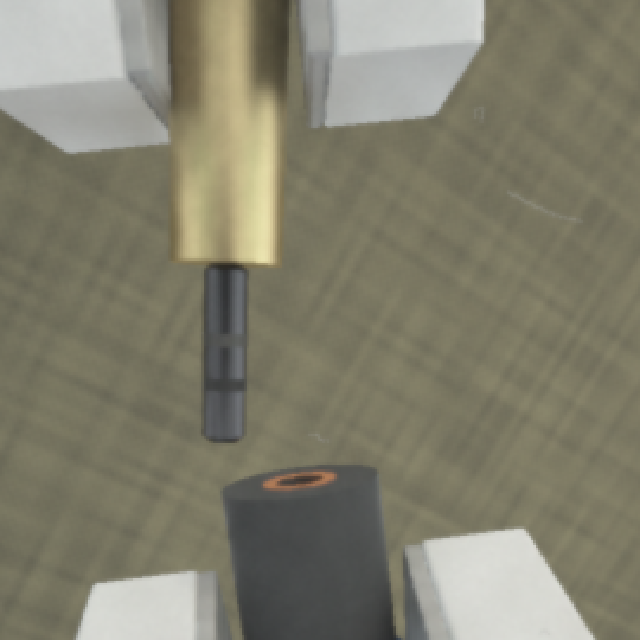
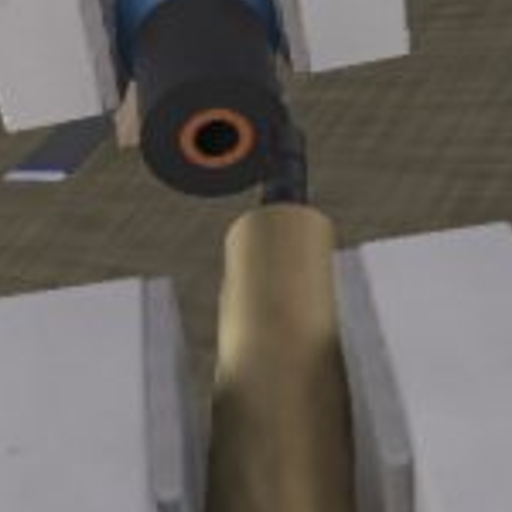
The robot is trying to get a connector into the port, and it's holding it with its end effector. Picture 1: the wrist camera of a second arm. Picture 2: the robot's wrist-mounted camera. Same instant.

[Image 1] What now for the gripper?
Tilt the connector's back end 9° left and 2° farther from the camera, pivoting on its tip. Move the connector 5.9 mm right and 1.9 mm farther from the camera. Then guide it straight in.
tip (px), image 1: (223, 440)
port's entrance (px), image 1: (299, 480)
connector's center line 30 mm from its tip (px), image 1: (229, 38)
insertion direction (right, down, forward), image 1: [0.12, 0.98, 0.18]
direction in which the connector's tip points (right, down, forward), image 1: [-0.04, 0.98, 0.21]
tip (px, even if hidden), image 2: (285, 137)
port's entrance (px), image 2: (216, 138)
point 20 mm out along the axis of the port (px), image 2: (245, 299)
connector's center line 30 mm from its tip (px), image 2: (281, 423)
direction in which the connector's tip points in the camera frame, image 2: [0.04, -0.59, 0.81]
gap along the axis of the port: 4.5 mm
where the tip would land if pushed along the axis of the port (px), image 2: (277, 106)
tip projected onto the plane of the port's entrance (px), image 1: (231, 494)

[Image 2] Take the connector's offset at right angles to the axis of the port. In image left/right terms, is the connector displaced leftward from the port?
No

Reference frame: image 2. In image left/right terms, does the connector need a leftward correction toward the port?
Yes
